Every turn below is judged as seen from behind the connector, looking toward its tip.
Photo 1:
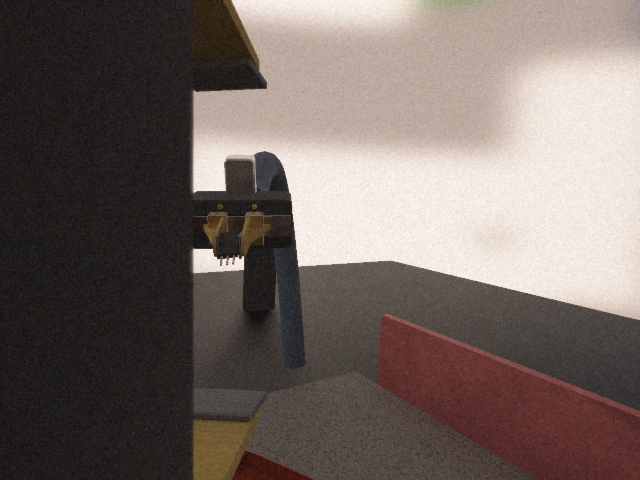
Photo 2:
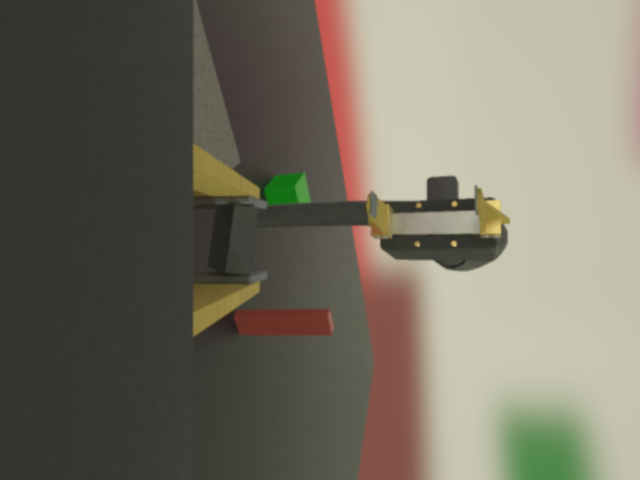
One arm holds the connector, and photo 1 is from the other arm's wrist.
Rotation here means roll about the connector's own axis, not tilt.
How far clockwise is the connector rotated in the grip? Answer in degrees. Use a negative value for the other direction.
8
